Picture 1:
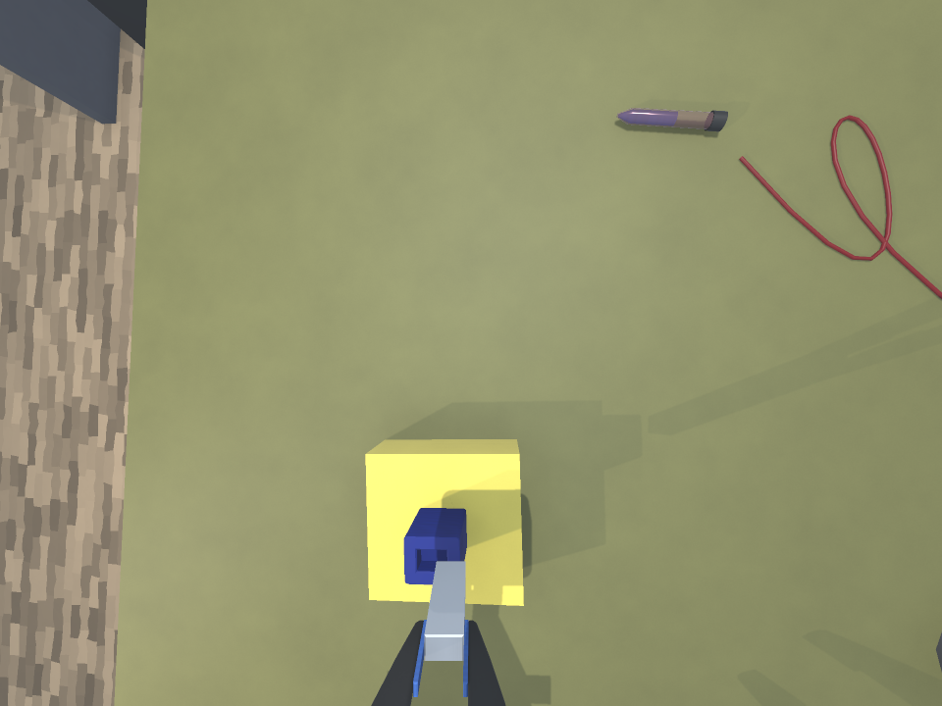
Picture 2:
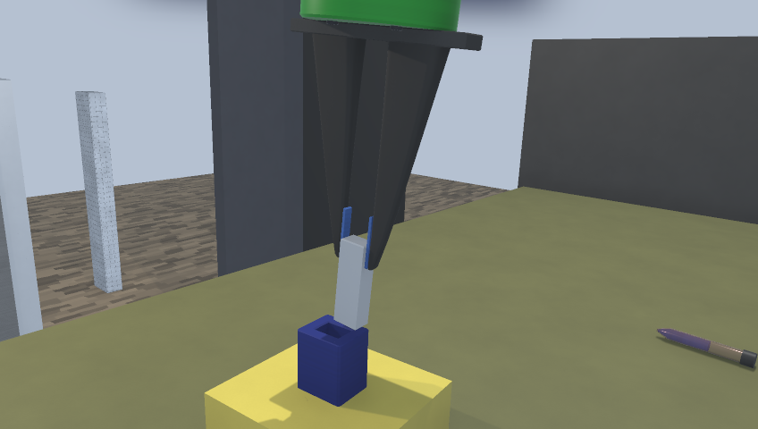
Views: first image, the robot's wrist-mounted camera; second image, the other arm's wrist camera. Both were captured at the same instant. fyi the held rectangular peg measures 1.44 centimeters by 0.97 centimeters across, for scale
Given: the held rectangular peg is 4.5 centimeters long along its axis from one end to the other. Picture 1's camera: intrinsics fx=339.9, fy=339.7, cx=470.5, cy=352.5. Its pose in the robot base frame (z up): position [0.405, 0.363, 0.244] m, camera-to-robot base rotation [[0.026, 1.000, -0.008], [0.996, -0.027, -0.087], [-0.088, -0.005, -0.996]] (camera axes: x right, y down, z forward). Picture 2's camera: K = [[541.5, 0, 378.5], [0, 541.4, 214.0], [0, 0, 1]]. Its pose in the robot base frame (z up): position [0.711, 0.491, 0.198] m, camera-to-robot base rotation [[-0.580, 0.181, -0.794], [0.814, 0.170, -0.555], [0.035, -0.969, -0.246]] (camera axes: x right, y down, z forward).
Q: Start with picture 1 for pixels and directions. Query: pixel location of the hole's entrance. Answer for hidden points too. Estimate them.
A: (431, 561)
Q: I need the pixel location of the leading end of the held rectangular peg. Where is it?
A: (451, 570)
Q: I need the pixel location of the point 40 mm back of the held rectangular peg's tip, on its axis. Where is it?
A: (445, 638)
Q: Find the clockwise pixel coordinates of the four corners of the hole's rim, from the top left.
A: (416, 550), (446, 550), (447, 572), (416, 571)
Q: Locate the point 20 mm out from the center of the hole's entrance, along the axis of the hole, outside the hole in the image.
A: (423, 587)
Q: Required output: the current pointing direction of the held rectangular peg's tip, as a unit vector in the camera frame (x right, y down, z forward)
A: [0.00, 0.00, 1.00]
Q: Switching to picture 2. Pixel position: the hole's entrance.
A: (333, 329)
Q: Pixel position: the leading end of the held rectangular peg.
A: (350, 322)
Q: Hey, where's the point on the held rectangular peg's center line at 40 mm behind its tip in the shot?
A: (357, 249)
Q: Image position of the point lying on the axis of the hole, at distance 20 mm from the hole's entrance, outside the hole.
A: (333, 293)
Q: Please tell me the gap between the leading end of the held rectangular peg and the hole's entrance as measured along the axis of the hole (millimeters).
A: 7.1 mm
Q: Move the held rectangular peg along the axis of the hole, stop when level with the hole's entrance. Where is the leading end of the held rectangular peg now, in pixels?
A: (350, 335)
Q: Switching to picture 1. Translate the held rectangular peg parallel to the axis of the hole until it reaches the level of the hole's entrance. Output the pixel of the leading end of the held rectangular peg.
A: (453, 561)
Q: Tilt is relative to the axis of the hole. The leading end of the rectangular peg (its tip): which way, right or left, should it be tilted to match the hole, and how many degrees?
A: Right, 5°
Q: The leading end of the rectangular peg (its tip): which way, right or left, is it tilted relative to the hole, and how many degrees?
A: Left, 5°
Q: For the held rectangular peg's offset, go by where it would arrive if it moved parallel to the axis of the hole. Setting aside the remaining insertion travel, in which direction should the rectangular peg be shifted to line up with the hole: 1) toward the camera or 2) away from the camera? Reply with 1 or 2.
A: 2
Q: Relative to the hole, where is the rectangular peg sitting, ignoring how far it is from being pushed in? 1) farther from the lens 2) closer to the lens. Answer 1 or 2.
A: 2
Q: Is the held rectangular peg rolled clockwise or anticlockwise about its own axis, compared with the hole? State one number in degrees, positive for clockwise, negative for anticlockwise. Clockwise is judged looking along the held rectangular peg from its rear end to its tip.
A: 2
